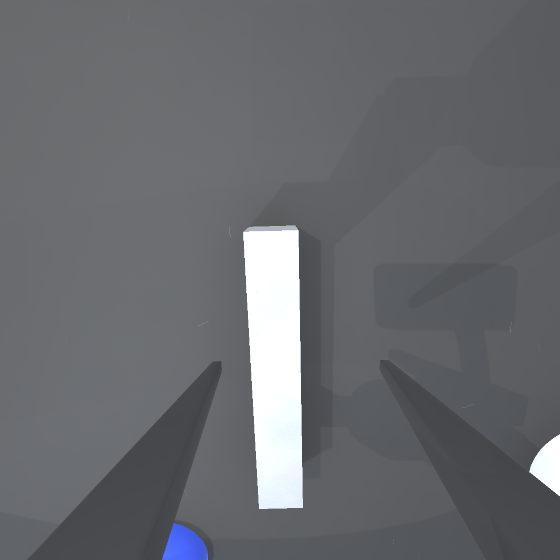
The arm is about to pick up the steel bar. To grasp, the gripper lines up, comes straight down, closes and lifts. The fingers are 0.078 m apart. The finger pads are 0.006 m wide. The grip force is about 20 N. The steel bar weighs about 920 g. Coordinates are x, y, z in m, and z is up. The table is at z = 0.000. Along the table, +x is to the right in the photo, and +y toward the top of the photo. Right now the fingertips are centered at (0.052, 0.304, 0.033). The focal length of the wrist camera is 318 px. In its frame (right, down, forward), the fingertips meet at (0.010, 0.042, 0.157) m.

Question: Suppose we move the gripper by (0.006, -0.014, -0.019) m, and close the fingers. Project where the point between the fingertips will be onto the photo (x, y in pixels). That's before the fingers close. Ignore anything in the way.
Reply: (309, 370)

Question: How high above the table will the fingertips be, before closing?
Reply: 0.014 m

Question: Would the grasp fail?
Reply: No.
